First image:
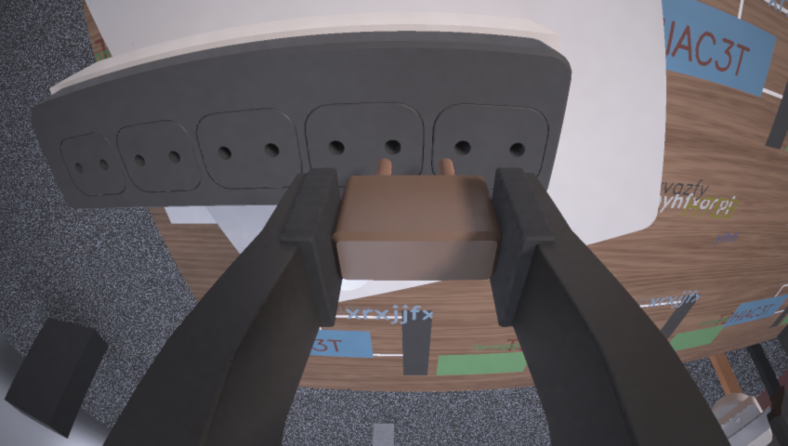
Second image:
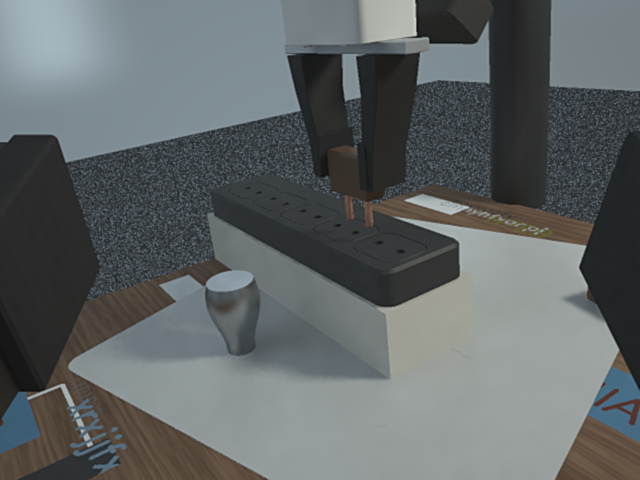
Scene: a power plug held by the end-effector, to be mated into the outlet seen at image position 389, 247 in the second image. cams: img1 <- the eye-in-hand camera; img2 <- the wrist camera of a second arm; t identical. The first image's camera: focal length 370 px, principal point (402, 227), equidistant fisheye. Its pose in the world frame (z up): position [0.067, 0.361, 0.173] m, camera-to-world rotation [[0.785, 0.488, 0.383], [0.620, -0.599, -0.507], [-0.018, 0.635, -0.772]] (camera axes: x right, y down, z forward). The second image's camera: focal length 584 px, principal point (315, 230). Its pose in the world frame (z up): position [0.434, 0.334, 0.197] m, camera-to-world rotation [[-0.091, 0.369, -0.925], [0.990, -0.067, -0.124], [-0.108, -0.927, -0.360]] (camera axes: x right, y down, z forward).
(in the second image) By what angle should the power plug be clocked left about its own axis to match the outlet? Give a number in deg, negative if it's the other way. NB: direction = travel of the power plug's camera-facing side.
1

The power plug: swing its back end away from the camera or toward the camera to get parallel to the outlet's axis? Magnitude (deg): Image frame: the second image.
0°

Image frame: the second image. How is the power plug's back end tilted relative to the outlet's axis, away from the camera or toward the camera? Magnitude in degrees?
0°

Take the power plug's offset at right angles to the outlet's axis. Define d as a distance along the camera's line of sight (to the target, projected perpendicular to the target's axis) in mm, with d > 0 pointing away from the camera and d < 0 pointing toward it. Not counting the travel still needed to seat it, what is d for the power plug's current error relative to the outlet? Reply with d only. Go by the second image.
19.6
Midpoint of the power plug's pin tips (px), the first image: (415, 163)
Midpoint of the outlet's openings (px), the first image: (490, 148)
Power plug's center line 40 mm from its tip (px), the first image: (416, 249)
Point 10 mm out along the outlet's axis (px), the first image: (496, 163)
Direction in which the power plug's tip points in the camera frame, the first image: [0.02, -0.62, 0.78]
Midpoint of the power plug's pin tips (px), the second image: (359, 222)
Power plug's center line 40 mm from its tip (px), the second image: (354, 157)
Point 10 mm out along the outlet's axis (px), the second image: (388, 230)
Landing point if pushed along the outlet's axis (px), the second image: (360, 236)
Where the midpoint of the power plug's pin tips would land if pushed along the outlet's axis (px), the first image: (414, 150)
